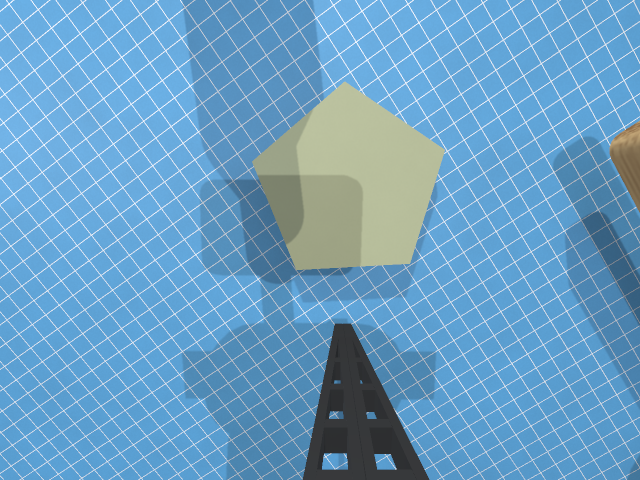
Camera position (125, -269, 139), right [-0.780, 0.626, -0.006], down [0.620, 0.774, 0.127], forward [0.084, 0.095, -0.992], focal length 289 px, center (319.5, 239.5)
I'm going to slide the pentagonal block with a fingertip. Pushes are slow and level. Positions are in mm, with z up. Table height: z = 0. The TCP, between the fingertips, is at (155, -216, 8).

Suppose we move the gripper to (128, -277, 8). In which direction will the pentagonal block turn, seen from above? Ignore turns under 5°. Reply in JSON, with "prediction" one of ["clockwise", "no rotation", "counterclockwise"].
{"prediction": "clockwise"}

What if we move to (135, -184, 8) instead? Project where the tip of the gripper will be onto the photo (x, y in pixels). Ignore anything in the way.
(416, 354)

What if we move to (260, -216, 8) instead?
(179, 453)
